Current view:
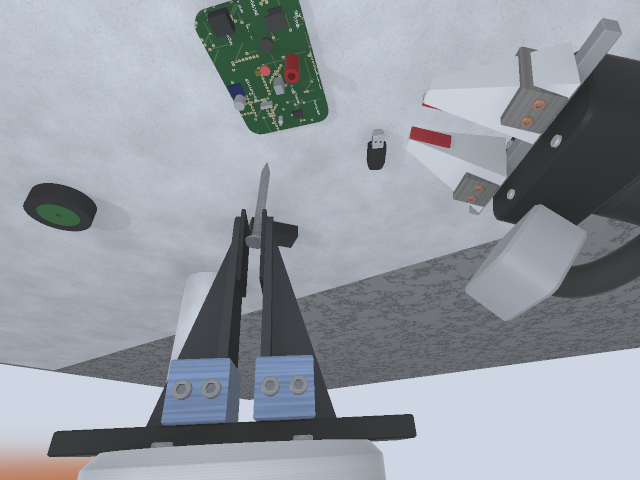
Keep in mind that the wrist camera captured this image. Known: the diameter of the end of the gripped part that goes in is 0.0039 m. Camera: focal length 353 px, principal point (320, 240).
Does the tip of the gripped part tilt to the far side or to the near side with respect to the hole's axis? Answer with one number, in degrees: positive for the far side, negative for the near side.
0

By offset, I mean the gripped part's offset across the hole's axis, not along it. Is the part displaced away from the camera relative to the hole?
No

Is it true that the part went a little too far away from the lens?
No

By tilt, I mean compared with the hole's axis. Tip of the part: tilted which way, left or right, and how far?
2° to the right

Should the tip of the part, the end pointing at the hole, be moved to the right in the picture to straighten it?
No
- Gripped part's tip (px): (267, 162)
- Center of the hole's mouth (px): (291, 76)
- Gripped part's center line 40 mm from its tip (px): (256, 237)
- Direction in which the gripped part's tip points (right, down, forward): [0.02, -0.85, 0.53]
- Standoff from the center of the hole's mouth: 68.9 mm
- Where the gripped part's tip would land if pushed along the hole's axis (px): (274, 71)
